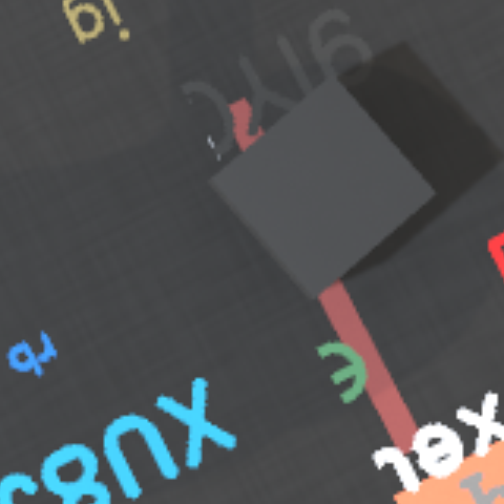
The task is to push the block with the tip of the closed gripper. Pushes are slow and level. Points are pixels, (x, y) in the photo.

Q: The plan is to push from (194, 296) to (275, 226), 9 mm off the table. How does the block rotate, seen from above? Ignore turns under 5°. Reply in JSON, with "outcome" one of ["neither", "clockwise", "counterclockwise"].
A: {"outcome": "neither"}
